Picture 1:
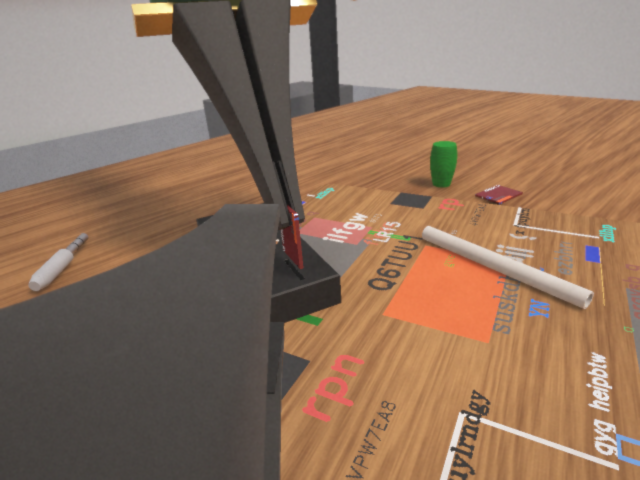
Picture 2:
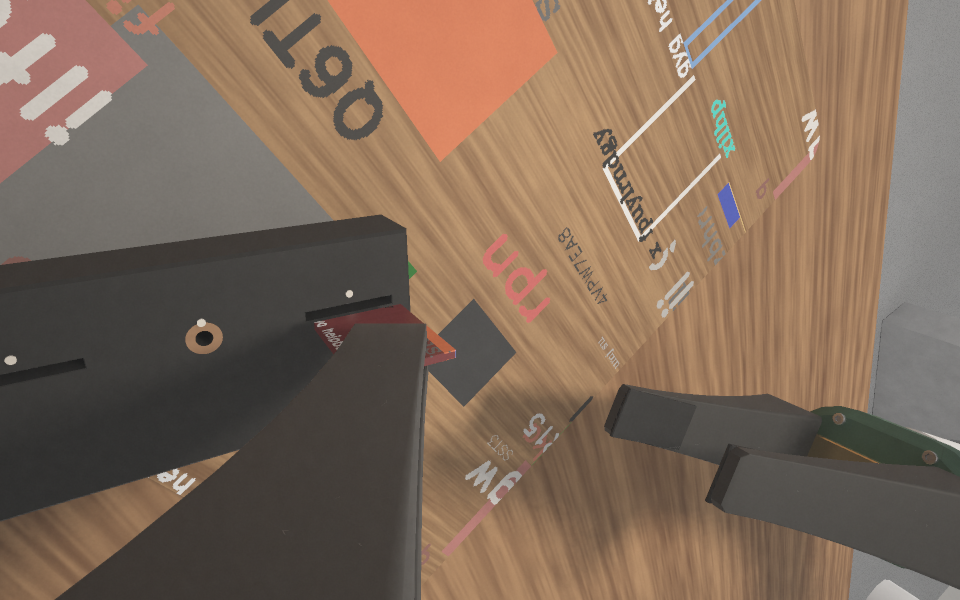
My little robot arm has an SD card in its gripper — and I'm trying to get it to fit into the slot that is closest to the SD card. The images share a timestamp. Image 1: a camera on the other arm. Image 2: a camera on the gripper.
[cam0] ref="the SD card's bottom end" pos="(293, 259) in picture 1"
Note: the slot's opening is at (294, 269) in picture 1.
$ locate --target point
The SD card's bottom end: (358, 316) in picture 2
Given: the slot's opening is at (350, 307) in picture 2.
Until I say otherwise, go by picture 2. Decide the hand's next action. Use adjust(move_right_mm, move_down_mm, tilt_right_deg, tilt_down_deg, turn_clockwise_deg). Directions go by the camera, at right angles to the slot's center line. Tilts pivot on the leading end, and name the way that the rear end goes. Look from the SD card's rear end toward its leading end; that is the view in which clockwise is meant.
adjust(-0.1, 0.0, 0, 0, 0)
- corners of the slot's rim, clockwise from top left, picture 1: (283, 260), (287, 259), (304, 278), (300, 280)
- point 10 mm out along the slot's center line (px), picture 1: (292, 253)
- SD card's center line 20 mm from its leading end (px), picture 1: (289, 227)
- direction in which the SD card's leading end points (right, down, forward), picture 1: [0.07, 0.88, 0.47]
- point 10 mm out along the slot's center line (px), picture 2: (363, 320)
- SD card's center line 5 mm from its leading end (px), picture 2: (365, 323)
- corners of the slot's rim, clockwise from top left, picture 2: (305, 312), (391, 295), (392, 303), (306, 321)
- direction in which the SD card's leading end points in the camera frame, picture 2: [-0.51, -0.33, 0.79]
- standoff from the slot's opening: 7 mm
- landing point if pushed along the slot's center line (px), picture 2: (350, 307)
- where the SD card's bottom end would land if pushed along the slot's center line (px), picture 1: (294, 269)

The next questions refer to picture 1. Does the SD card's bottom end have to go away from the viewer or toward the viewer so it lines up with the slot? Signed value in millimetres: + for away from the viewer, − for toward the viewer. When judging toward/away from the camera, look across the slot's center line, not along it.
0
